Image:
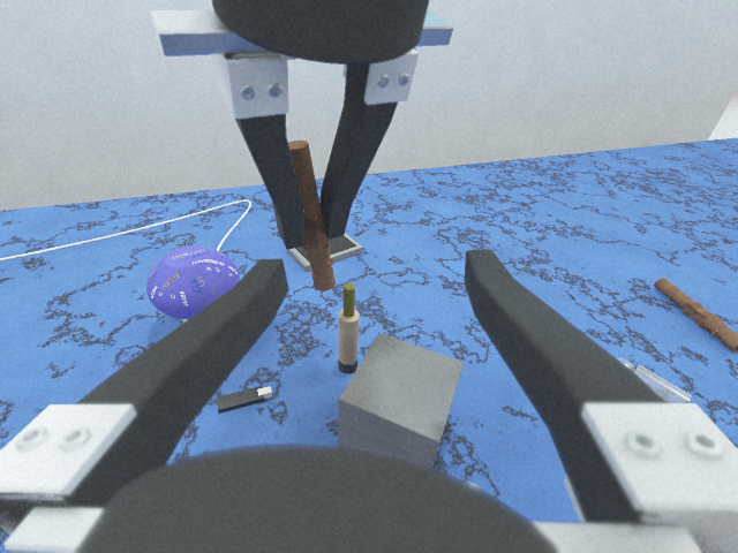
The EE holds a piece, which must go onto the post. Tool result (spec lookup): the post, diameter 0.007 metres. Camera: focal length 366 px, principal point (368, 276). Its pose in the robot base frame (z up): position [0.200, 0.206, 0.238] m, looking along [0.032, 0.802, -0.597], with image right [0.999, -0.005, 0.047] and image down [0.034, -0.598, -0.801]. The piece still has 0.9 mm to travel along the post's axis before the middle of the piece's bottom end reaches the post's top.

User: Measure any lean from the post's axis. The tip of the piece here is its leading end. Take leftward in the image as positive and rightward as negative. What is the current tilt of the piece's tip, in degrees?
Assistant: -8°
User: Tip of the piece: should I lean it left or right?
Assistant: Left.
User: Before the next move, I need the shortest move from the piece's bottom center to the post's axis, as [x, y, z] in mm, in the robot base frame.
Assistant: [13.7, 0.5, 0.0]
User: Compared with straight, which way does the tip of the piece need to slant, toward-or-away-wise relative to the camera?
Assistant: Toward the camera
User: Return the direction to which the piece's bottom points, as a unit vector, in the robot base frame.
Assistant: [0.13, 0.04, -0.99]
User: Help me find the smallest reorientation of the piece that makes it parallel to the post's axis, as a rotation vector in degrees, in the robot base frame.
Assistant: [-2, 7, 0]
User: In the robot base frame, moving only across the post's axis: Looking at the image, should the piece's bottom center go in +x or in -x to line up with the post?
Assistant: +x
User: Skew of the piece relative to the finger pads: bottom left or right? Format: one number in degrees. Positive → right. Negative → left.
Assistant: 6
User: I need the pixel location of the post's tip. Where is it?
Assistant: (349, 285)
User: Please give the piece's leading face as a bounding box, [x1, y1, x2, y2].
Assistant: [314, 277, 335, 291]
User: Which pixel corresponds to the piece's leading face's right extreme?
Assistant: (335, 283)
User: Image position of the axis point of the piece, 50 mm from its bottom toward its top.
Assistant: (308, 205)
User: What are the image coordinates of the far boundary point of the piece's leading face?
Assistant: (325, 277)
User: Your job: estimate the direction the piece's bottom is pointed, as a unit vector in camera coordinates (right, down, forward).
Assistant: [0.08, 0.77, 0.63]
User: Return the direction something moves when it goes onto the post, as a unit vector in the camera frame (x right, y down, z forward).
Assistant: [-0.05, 0.80, 0.60]
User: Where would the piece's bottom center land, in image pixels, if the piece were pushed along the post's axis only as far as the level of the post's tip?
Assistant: (325, 285)
